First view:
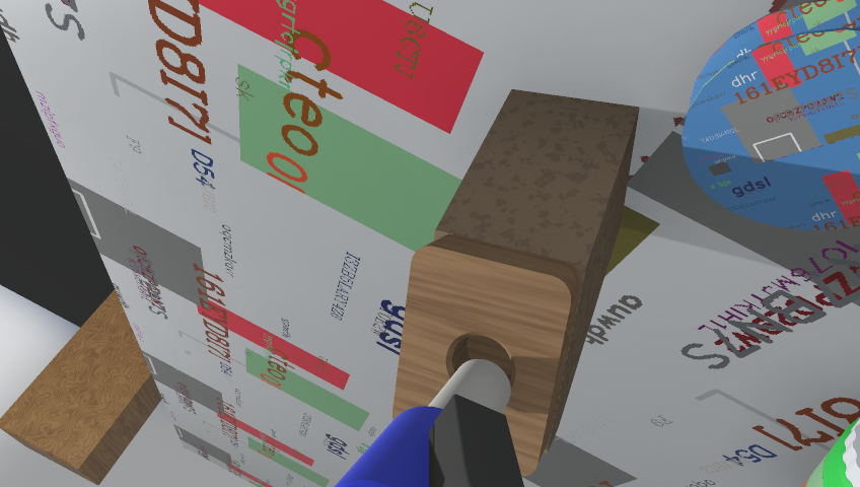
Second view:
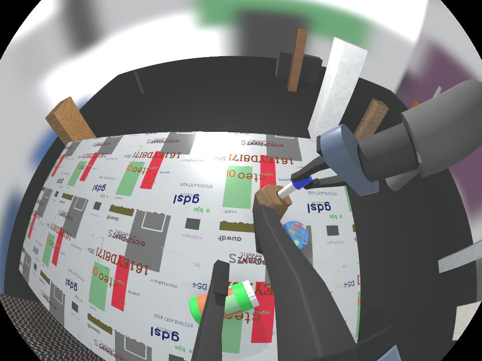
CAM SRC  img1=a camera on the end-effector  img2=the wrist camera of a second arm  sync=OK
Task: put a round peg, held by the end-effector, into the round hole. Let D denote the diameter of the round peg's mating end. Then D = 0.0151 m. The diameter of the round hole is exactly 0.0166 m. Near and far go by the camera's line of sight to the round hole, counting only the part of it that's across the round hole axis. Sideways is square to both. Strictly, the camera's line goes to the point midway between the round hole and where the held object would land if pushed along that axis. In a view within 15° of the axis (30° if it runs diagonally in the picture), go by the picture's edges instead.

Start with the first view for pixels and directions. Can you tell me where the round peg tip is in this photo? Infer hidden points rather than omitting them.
(482, 385)
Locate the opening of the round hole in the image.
(479, 367)
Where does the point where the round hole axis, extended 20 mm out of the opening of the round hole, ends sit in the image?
(452, 400)
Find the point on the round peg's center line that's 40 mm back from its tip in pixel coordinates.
(428, 467)
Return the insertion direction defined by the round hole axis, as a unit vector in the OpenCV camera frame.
[0.40, -0.21, 0.89]
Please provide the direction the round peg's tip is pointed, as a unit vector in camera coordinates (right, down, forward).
[0.35, -0.18, 0.92]
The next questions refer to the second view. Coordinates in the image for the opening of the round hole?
(280, 195)
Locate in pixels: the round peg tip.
(280, 195)
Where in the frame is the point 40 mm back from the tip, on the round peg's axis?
(297, 183)
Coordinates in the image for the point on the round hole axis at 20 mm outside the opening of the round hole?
(287, 188)
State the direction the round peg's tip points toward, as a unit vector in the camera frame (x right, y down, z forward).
[-0.60, 0.56, 0.57]
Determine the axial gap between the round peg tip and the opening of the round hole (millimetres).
2.5 mm
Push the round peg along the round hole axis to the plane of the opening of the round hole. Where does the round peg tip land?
(279, 196)
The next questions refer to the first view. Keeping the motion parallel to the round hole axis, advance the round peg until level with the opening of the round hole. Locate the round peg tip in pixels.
(485, 381)
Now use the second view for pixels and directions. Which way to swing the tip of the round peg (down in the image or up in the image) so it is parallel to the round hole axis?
Down
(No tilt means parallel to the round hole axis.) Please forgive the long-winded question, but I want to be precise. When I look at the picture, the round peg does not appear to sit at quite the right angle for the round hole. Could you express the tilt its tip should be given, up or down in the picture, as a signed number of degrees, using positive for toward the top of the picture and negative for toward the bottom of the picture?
-3°
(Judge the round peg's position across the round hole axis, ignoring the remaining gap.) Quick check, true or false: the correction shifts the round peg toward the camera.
False
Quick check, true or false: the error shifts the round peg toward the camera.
True
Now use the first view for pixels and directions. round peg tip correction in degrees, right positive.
2
